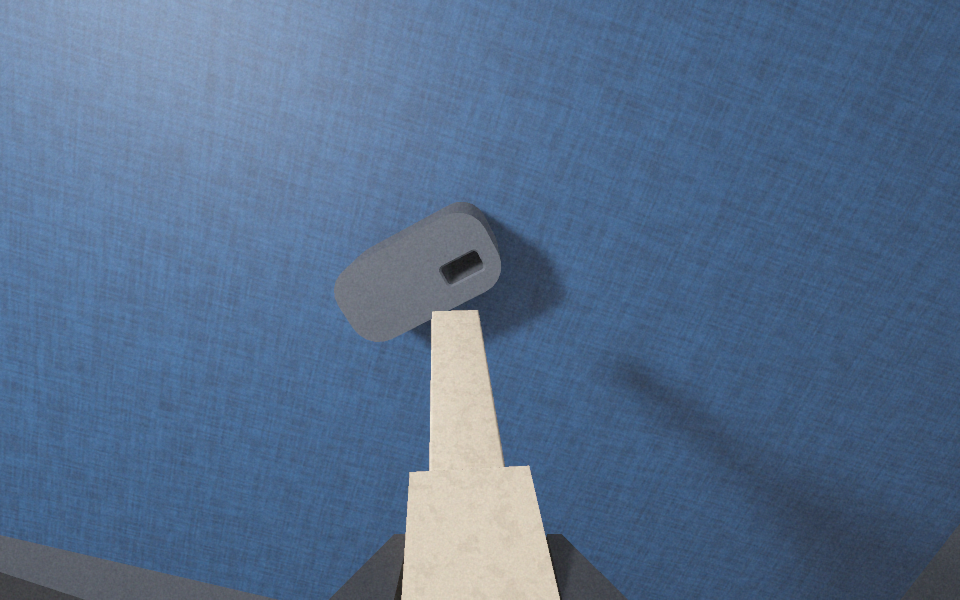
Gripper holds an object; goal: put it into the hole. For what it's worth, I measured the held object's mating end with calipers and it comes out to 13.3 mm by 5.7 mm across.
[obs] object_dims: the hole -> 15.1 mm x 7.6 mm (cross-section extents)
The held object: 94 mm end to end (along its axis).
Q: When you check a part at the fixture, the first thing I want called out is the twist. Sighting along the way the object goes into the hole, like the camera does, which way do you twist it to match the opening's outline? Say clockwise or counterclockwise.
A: counterclockwise
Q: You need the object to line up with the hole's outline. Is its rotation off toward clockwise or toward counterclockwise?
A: It's off toward clockwise.
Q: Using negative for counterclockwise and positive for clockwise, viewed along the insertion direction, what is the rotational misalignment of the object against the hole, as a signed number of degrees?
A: +28°
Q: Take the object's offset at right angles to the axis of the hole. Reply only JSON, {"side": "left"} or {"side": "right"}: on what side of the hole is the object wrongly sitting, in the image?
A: {"side": "left"}
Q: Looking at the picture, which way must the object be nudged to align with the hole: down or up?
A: Up
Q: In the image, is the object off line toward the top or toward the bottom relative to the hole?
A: Toward the bottom
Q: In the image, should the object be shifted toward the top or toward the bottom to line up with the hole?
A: Toward the top
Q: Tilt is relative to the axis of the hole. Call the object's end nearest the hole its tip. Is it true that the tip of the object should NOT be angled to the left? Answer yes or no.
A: yes
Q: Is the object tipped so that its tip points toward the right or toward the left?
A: Its tip points toward the left.
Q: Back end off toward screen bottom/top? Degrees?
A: Toward screen bottom, 8°
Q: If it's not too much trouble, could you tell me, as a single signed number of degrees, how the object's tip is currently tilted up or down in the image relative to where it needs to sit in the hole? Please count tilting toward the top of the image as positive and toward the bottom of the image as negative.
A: +8°
